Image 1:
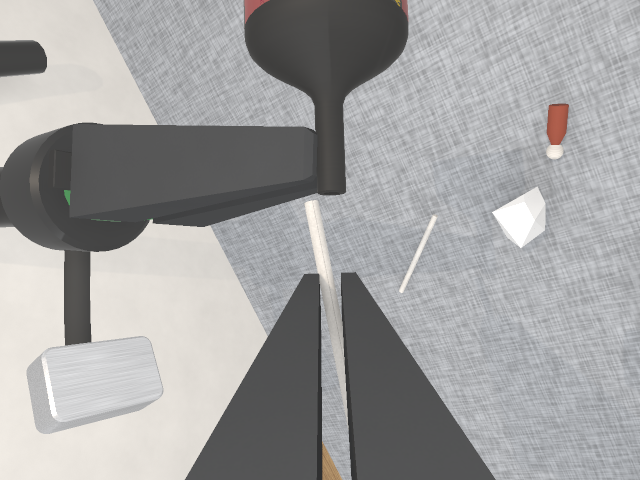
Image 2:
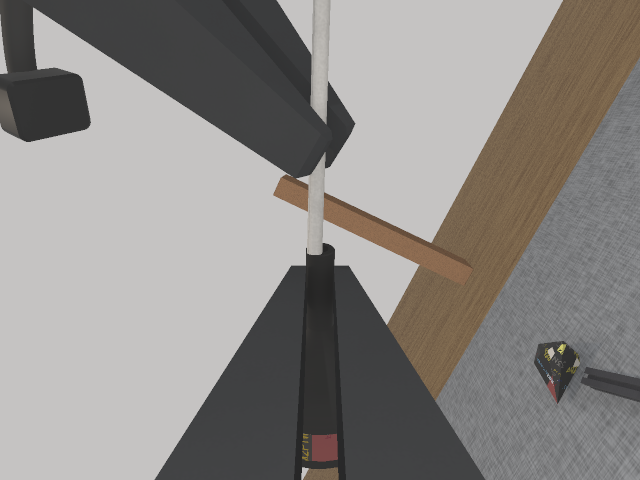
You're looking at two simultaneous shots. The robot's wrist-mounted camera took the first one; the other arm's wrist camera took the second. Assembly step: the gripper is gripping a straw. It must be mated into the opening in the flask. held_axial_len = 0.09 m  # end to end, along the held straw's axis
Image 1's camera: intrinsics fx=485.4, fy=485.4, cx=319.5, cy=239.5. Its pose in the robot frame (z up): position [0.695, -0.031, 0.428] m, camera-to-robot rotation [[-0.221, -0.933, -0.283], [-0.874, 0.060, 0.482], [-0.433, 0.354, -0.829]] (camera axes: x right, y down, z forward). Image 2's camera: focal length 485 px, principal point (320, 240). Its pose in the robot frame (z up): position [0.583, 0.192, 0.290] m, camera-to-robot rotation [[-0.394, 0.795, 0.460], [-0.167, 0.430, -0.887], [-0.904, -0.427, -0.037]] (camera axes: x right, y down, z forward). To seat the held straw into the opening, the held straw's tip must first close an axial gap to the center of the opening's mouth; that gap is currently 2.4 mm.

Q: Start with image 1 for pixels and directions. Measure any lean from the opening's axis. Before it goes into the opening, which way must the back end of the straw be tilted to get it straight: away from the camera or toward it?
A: The back end must be tilted 6° away from the camera.
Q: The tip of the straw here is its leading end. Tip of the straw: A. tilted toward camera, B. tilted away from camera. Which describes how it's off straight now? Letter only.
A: B
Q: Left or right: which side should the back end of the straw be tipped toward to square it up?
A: Left
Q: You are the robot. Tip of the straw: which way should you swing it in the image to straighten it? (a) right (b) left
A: a
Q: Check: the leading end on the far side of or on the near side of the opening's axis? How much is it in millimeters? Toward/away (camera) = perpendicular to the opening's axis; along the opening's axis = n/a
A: far side, 3.3 mm
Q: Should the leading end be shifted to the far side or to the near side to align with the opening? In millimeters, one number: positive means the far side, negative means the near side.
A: -3.3
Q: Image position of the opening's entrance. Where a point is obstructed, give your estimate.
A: (331, 193)
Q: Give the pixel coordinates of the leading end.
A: (311, 202)
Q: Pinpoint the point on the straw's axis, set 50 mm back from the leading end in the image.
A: (339, 345)
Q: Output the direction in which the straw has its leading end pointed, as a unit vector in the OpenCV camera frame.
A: [-0.19, -0.97, 0.16]
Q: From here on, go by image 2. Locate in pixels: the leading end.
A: (314, 252)
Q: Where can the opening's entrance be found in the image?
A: (320, 248)
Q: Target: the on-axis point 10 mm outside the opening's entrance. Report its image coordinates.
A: (320, 221)
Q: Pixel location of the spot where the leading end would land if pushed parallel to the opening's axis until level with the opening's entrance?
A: (314, 259)
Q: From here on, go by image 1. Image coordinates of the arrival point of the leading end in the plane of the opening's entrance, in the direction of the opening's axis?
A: (311, 195)
